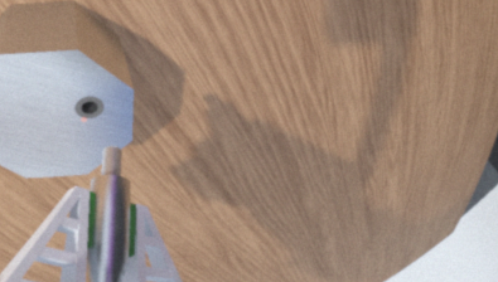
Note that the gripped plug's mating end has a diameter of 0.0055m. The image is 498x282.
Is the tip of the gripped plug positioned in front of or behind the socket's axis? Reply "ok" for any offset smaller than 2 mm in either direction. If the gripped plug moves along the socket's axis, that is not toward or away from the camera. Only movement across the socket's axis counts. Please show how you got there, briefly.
Tip at (112, 148), socket at (89, 107)
Gap along the axis ≈ 26.7 mm
Pushed straight in, it lands at (103, 91)
Its miss has a component of 13.9 px toward the viewer
Scale that way ≈ 2.17 px/mm
Offset = 13.9 / 2.17 = 6.4 mm
Final answer: in front
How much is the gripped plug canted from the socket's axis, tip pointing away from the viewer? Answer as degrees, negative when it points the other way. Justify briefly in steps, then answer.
If it were straight, the gripped plug would be seen about 48° from end-on
It's seen about 61° from end-on
Its back end leans 61 - 48 = 13° away from the viewer, so its tip points toward the viewer
Final answer: -13
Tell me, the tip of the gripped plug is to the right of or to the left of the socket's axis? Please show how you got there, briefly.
Tip at (112, 148), socket at (89, 107)
Gap along the axis ≈ 26.7 mm
Pushed straight in, it lands at (103, 91)
Its miss has a component of 15.8 px to the right
Scale that way ≈ 2.88 px/mm
Offset = 15.8 / 2.88 = 5.5 mm
Final answer: right
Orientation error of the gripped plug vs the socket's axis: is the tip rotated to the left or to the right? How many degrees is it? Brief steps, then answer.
Tip at (112, 148)
30 mm back along its center line: (107, 248)
If it were straight, that would be at (128, 237)
The difference has a component of 22.6 px to the left
At about 4.11 px/mm, that's 22.6 / 4.11 = 5.5 mm
Its back end leans asin(5.5 / 30) = 11° that way, so its tip points to the right
Final answer: 11° right
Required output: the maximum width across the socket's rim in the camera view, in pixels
17
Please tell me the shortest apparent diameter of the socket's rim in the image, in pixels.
13
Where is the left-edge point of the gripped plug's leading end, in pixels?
(106, 148)
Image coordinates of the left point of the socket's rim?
(81, 108)
